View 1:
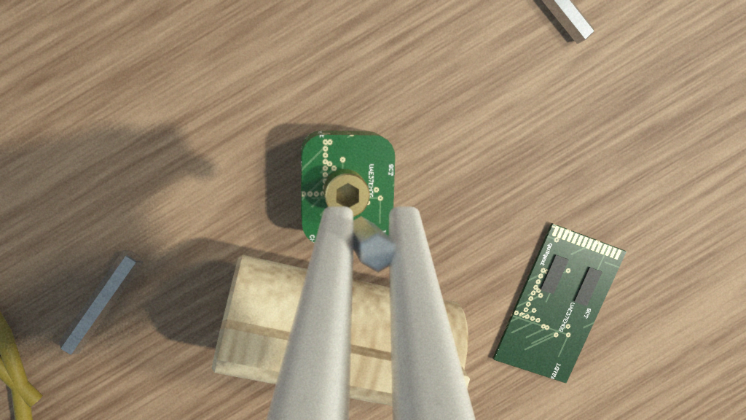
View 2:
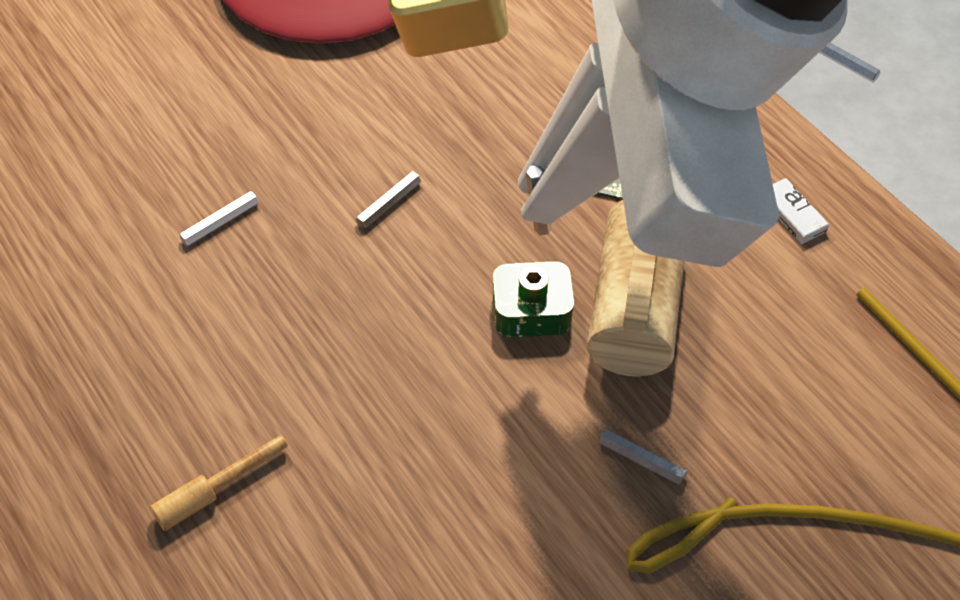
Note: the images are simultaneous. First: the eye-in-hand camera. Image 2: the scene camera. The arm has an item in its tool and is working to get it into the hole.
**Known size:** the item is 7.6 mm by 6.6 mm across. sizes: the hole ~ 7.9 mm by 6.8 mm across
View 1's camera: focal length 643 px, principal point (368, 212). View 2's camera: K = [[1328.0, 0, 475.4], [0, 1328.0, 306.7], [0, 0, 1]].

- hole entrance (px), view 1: (347, 195)
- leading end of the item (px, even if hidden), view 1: (360, 231)
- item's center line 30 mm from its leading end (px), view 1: (373, 246)
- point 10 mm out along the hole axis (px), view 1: (350, 202)
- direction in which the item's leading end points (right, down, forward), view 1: [-0.10, -0.07, 0.99]
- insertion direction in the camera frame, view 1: [-0.12, -0.20, 0.97]
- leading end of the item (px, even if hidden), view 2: (543, 229)
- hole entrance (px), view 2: (533, 277)
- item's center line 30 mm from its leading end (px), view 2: (536, 185)
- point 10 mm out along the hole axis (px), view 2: (534, 264)
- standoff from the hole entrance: 34 mm
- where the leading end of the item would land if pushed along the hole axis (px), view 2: (540, 276)
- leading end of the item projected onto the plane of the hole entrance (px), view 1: (348, 205)

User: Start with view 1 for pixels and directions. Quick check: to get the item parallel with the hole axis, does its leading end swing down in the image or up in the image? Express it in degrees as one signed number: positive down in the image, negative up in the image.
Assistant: -7

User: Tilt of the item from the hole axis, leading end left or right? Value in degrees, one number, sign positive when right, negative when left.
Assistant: 1

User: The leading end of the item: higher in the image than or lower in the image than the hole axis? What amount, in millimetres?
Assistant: lower, 3 mm

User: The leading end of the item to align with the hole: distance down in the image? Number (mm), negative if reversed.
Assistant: -3

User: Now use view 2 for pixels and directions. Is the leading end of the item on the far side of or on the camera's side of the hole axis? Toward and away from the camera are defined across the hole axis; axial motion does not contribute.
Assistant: far side

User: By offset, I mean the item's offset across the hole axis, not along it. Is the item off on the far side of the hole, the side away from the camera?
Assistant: Yes

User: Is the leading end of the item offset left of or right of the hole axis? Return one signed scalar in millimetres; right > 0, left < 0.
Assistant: 3

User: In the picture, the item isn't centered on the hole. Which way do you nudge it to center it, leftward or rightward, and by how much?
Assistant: Leftward, 3 mm
